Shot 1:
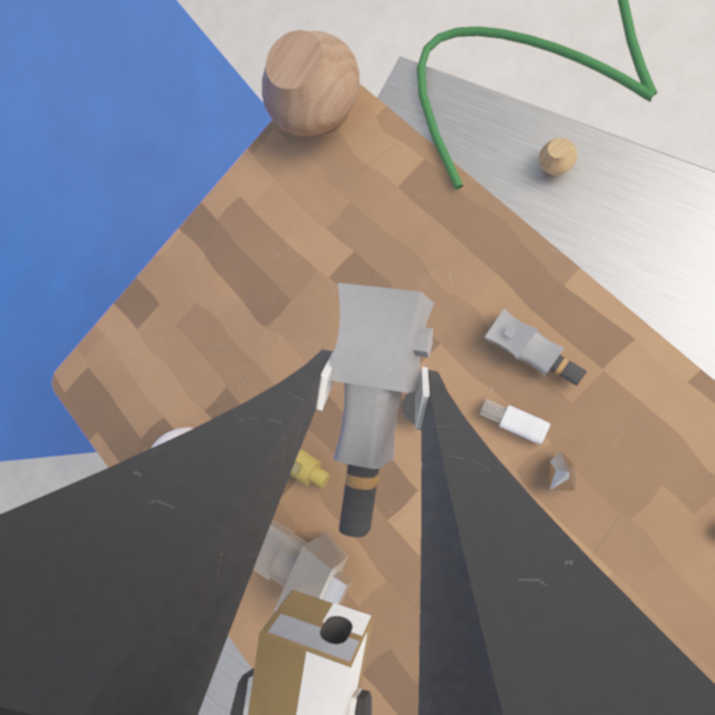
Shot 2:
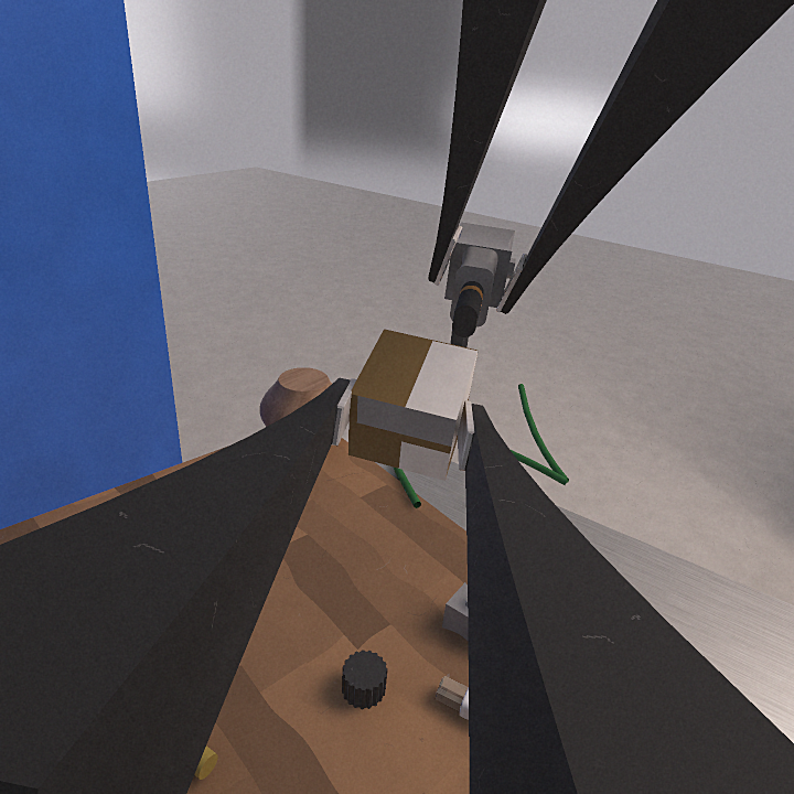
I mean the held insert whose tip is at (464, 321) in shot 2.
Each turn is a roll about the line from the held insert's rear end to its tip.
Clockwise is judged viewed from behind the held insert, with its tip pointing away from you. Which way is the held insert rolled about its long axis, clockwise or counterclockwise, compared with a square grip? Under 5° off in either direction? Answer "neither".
clockwise

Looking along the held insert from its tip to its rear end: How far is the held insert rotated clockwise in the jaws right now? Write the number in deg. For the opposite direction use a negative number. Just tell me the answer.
-14

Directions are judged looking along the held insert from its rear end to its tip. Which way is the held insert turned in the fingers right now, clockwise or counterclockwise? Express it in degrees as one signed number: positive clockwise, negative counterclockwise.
14
